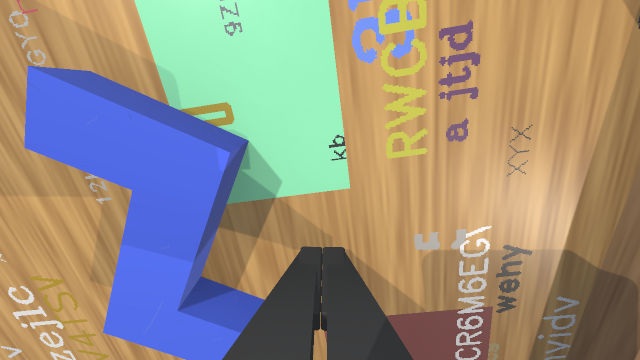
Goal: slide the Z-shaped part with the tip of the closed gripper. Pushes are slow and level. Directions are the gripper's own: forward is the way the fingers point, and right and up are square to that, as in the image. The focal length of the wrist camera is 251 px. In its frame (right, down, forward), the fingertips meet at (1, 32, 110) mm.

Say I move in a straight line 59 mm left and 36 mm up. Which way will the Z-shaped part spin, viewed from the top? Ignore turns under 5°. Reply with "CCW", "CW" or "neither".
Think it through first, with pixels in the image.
The push goes from (322, 253) to (174, 174).
In the image, it goes mostly left.
The center of mass is at (172, 241). Projected to the push's height, it's at (179, 233).
The push's line passes above the center of mass.
Pushing left, above the center of mass, turns it counterclockwise.
Answer: CCW
